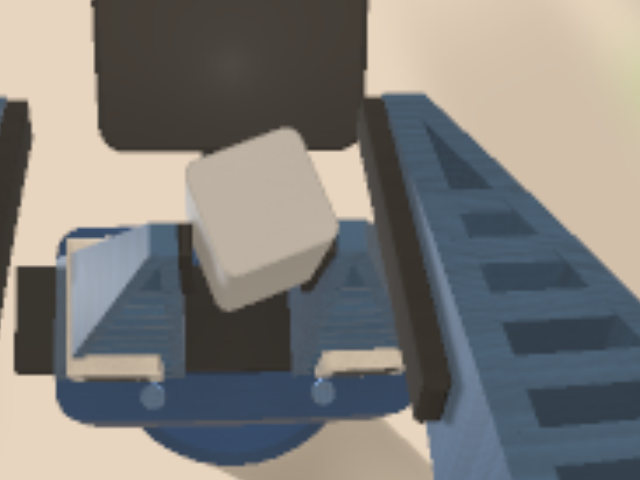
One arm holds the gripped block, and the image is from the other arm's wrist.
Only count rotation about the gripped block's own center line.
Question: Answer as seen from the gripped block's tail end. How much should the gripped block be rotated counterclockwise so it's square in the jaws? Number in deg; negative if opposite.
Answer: 20
